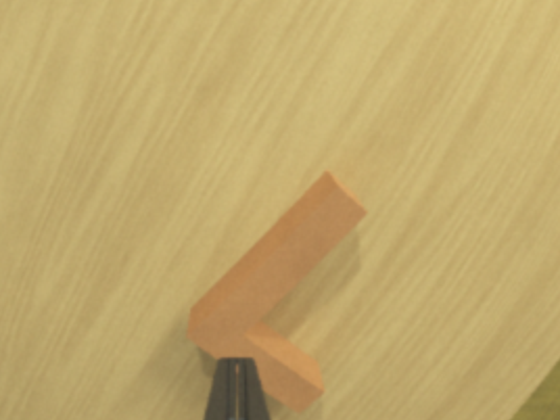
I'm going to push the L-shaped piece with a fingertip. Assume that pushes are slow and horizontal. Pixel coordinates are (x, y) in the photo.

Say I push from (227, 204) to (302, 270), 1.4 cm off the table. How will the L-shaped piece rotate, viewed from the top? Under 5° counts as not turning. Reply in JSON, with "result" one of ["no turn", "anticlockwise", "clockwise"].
{"result": "clockwise"}
